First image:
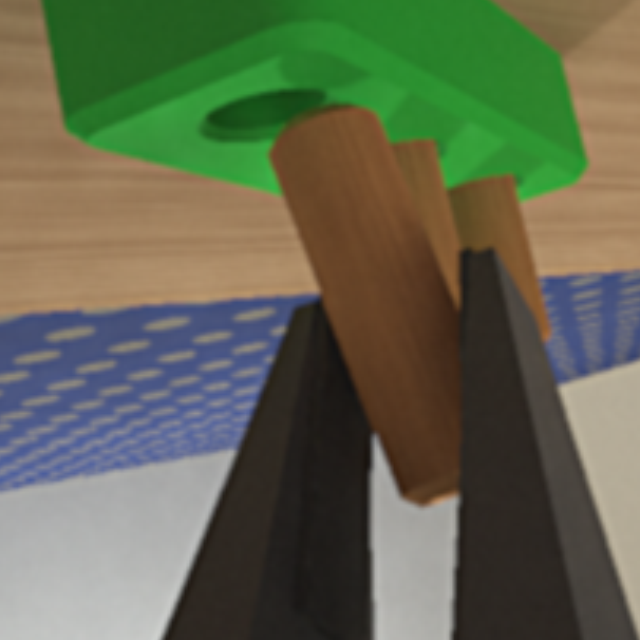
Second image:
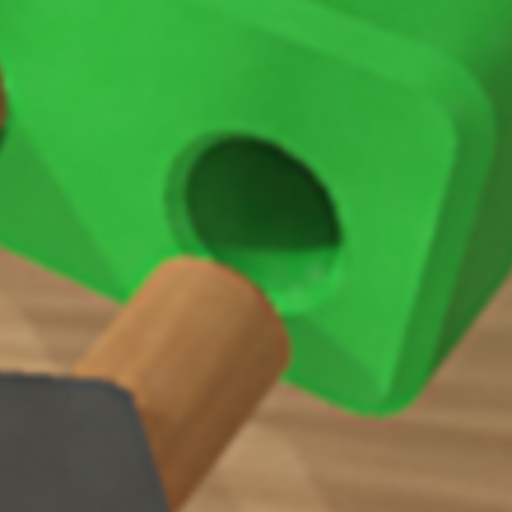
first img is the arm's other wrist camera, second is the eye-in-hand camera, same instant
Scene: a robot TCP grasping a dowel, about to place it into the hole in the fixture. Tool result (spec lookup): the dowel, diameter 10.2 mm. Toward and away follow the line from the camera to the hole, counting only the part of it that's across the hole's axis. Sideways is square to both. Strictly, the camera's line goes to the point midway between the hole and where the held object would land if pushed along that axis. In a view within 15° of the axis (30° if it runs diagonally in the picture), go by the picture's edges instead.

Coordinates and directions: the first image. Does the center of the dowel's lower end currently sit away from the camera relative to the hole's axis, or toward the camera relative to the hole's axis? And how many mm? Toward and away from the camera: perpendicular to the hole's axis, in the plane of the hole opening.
2.7 mm toward

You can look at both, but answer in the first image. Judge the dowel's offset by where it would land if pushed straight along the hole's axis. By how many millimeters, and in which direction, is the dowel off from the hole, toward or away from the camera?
2.7 mm toward the camera

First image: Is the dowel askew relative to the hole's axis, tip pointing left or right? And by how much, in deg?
9° left

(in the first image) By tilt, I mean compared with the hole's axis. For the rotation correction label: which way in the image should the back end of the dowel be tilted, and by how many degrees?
Left, 9°

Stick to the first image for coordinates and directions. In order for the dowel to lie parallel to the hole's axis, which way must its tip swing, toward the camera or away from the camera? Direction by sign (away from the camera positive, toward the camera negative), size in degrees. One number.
-4

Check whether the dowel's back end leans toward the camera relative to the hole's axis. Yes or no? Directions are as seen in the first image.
Yes
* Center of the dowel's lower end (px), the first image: [318, 125]
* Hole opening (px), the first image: [269, 117]
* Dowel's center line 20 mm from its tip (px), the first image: [402, 334]
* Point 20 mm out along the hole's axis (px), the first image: [315, 333]
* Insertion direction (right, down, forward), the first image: [-0.22, -0.96, 0.16]
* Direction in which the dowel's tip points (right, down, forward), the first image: [-0.37, -0.90, 0.22]
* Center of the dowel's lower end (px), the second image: [229, 309]
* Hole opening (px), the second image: [253, 224]
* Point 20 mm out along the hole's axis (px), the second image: [78, 406]
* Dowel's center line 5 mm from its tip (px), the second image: [188, 361]
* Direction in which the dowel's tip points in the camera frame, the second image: [0.56, -0.68, 0.47]
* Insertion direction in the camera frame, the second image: [0.55, -0.58, 0.60]
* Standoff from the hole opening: 2.5 mm
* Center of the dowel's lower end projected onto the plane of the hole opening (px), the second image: [249, 288]
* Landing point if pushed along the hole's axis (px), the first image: [312, 97]
